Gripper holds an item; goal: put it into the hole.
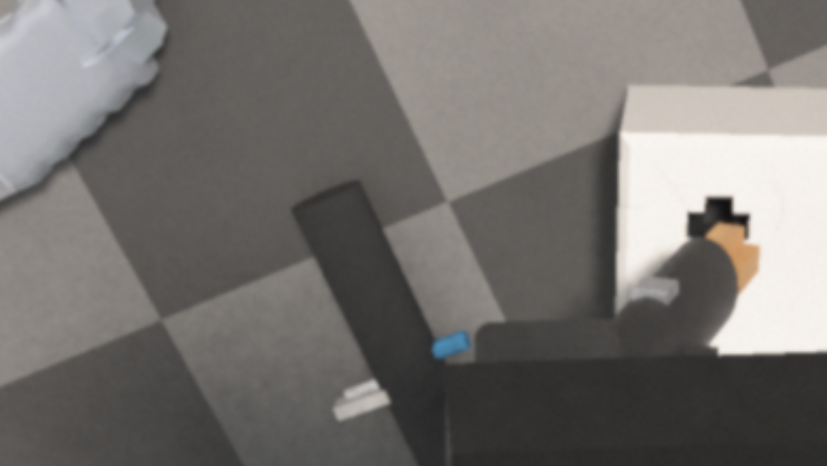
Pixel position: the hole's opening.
(718, 225)
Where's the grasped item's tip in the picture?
(730, 253)
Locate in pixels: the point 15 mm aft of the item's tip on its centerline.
(688, 301)
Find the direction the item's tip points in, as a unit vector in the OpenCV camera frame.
[0.41, -0.46, 0.79]
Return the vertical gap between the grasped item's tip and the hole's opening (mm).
6.2
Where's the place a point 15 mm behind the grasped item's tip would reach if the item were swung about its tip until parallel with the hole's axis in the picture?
(729, 306)
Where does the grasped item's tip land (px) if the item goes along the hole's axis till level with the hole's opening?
(731, 233)
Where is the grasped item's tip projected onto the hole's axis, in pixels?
(717, 245)
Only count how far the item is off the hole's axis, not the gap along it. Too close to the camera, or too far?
Too far.
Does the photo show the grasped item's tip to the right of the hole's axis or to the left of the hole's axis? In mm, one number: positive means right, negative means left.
1.5
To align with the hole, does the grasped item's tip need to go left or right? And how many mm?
1.5 mm left
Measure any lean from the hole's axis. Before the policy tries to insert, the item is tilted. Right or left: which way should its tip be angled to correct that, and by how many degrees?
Left, 16 degrees
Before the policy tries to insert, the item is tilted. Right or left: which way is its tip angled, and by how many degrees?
Right, 16 degrees
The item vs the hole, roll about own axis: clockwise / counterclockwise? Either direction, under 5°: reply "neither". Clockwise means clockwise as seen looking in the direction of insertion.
neither
